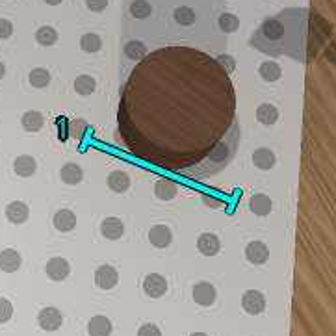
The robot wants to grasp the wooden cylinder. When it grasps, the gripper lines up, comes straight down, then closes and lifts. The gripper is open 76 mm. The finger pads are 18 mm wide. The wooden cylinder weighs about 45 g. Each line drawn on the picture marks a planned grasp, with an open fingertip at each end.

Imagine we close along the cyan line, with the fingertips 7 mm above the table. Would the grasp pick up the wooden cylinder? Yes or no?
No
